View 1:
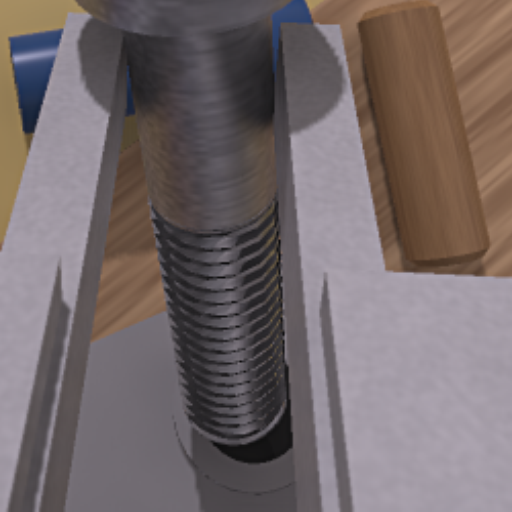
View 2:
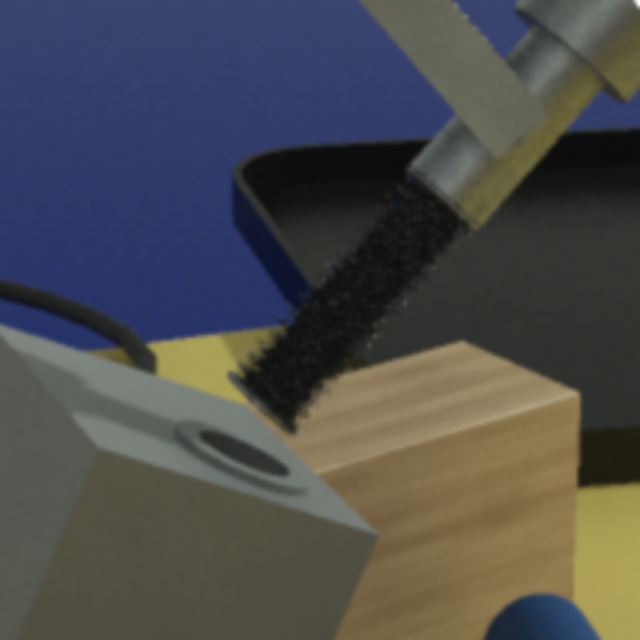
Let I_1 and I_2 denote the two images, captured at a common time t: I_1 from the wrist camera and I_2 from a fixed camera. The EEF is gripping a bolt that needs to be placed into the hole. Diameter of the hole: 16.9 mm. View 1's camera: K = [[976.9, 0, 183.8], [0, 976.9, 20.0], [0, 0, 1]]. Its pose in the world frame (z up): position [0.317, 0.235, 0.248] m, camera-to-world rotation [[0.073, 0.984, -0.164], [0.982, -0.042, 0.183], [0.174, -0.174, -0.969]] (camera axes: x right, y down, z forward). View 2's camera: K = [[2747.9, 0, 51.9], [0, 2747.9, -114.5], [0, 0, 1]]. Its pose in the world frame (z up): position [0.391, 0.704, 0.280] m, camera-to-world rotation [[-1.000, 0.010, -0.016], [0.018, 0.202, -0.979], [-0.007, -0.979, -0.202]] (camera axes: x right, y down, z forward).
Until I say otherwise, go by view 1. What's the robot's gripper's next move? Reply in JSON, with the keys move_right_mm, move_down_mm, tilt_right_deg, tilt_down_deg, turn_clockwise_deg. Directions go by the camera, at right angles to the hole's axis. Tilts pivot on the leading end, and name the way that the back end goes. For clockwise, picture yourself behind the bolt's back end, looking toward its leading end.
{"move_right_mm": 3.3, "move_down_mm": -0.4, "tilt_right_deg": 5, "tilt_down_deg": 19, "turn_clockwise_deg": 0}
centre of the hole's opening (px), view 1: (252, 404)
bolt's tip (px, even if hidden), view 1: (233, 396)
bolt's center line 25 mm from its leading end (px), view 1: (223, 294)
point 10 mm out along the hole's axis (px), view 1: (256, 390)
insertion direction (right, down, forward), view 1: [-0.01, 0.54, 0.84]
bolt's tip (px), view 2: (259, 406)
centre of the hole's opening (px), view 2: (244, 453)
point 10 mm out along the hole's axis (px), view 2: (267, 399)
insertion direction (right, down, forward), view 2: [-0.39, 0.92, 0.06]
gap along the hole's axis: 7.7 mm
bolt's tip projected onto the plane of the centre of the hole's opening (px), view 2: (241, 447)
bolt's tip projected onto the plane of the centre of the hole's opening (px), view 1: (231, 407)
